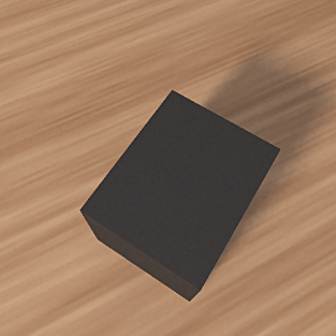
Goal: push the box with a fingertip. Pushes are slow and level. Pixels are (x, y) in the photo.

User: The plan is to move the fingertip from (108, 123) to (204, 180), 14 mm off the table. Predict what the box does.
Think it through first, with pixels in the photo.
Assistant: In the photo, it goes mostly right.
The center of mass is at (181, 198). Projected to the push's height, it's at (179, 205).
The push's line passes above the center of mass.
Pushing right, above the center of mass, turns it clockwise.
Answer: It slides, and turns clockwise by about 35° (seen from above).
